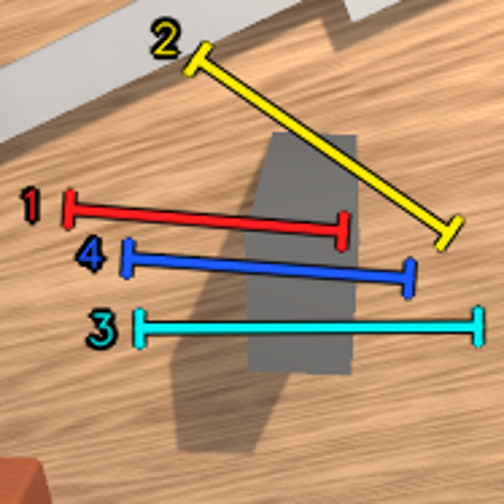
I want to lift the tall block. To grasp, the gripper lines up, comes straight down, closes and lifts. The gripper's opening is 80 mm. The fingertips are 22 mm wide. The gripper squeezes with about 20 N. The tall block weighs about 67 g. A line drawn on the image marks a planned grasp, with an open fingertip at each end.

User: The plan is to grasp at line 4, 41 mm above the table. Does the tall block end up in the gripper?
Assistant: Yes.
